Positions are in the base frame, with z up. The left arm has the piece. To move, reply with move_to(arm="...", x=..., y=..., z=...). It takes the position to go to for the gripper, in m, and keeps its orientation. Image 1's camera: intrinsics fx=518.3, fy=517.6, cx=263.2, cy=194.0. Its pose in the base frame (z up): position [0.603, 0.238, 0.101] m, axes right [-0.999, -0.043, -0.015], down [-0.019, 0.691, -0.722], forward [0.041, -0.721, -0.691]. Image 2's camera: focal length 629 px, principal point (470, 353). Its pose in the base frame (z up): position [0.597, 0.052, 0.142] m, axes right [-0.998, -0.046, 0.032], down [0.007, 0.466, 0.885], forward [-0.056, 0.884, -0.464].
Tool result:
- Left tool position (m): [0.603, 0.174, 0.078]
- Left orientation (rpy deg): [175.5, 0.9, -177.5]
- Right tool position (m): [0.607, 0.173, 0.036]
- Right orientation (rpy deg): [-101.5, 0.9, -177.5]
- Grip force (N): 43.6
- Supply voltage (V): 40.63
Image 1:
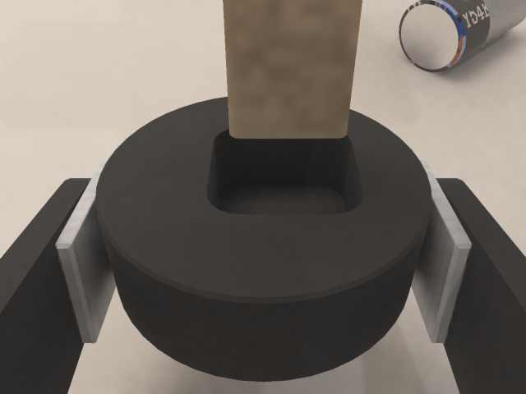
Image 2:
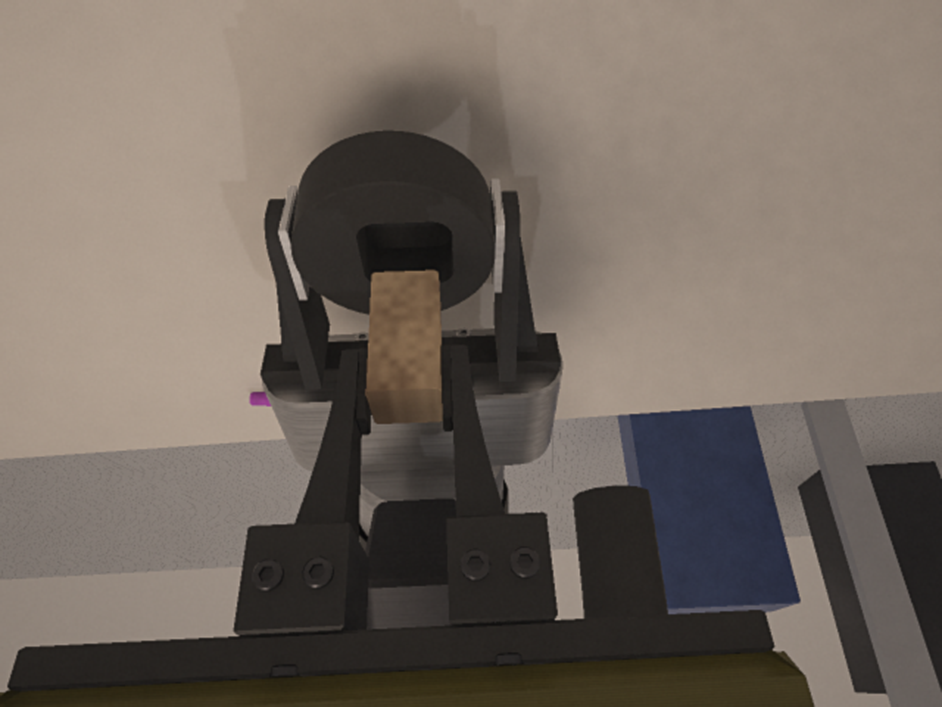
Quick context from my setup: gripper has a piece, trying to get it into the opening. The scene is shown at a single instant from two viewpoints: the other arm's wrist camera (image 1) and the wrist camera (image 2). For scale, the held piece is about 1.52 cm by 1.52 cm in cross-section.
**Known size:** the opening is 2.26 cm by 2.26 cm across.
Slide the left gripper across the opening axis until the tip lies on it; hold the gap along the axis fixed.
move_to(arm="left", x=0.603, y=0.173, z=0.078)
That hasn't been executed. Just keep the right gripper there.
move_to(arm="right", x=0.607, y=0.173, z=0.036)
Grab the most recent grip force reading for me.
43.6 N
